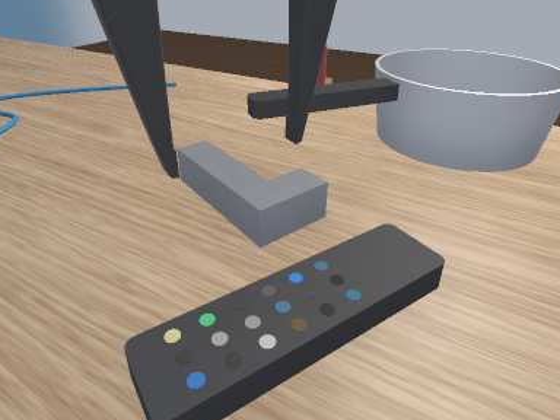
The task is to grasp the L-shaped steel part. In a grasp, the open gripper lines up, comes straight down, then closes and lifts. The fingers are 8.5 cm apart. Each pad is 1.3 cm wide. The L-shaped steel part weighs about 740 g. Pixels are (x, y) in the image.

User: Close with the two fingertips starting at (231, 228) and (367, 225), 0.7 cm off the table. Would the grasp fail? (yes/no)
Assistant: yes
